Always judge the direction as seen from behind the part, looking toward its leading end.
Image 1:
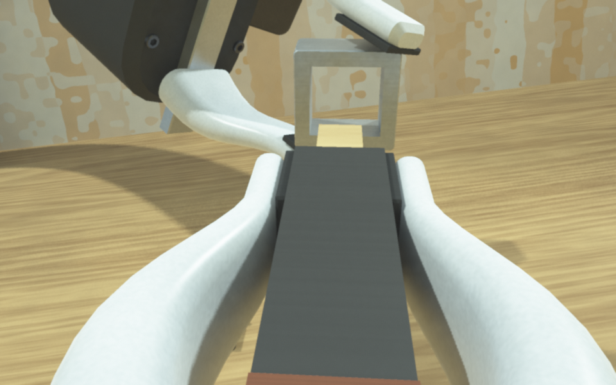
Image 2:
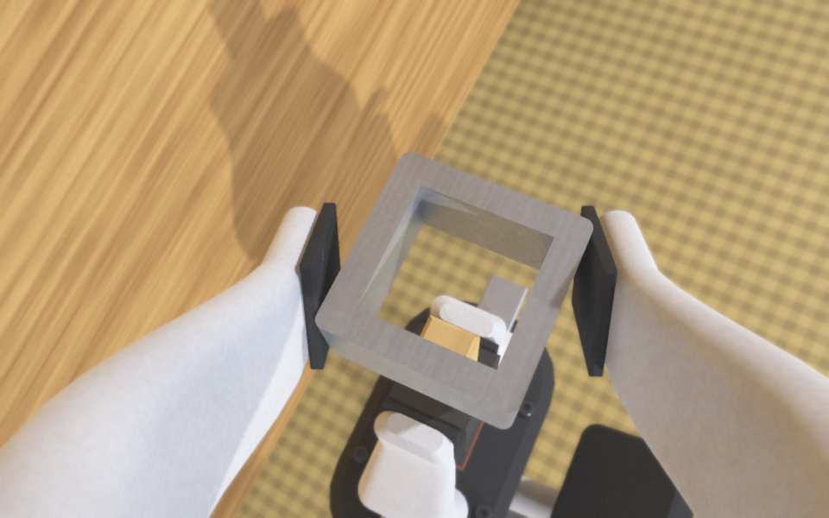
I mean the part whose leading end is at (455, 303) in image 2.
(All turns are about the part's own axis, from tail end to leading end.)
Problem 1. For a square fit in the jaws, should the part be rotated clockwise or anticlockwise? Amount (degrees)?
23° anticlockwise
